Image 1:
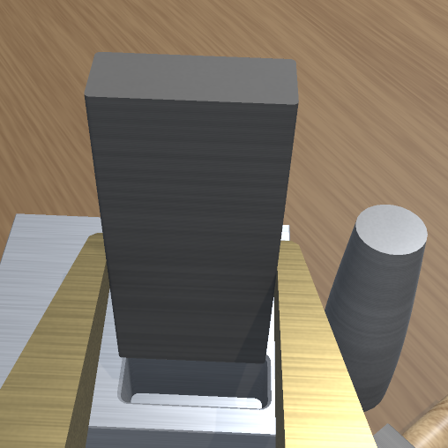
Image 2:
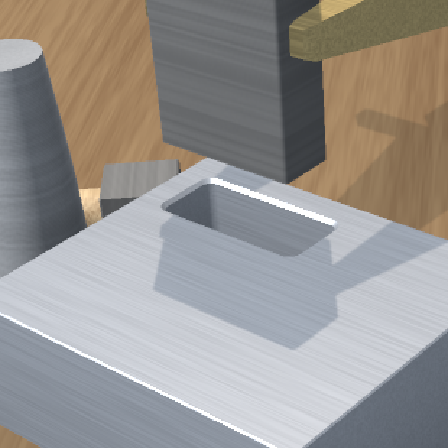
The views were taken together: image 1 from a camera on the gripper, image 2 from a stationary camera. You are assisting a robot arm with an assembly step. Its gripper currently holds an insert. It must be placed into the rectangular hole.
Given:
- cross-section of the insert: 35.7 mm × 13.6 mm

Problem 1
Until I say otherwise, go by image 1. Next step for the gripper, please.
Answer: It's lined up and straight, so push it straight in.
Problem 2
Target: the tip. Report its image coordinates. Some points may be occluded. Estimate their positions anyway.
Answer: (193, 337)
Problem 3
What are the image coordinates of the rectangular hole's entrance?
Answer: (195, 377)
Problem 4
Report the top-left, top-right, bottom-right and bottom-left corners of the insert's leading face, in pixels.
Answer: (125, 313), (264, 319), (265, 364), (118, 357)
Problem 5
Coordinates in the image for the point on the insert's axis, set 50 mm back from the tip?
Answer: (193, 187)
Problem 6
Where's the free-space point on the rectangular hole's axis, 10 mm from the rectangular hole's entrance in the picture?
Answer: (195, 355)
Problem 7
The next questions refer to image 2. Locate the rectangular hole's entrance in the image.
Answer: (248, 215)
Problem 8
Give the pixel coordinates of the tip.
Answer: (242, 149)
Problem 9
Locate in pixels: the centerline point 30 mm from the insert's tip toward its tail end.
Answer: (232, 15)
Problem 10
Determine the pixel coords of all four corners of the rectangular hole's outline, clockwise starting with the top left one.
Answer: (160, 206), (208, 178), (338, 224), (291, 256)
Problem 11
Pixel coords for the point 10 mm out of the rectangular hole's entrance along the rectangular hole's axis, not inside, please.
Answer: (244, 175)
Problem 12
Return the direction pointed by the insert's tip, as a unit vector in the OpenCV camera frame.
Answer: [0.07, 0.80, 0.60]
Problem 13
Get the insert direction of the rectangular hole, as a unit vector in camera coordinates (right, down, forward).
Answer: [0.07, 0.80, 0.60]
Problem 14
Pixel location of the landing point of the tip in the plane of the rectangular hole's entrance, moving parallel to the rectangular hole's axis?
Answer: (248, 217)
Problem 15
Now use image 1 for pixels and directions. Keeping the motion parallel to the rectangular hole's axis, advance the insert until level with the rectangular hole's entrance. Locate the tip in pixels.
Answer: (193, 374)
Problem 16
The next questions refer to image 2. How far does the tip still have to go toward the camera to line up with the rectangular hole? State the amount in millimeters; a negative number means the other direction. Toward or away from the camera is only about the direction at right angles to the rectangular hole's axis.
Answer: -0.9
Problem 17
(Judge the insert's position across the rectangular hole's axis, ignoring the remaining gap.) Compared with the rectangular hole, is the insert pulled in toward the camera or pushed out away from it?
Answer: Pulled in
